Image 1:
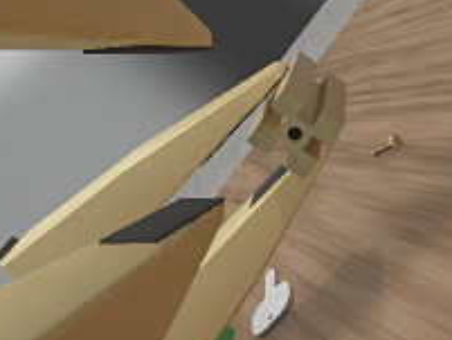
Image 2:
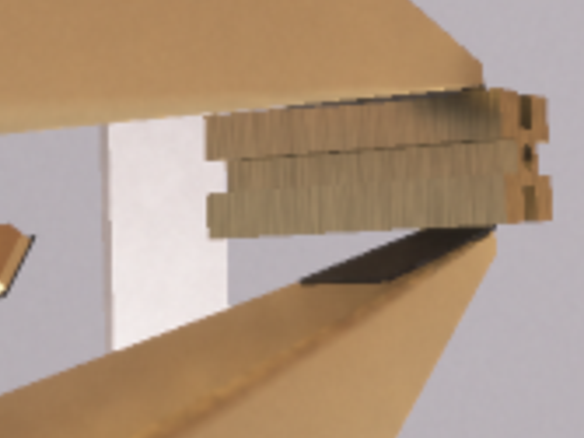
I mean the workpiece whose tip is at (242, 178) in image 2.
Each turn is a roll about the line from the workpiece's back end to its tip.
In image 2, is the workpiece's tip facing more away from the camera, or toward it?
Away
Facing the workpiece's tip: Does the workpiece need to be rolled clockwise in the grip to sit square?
Yes
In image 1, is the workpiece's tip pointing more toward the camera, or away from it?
Toward
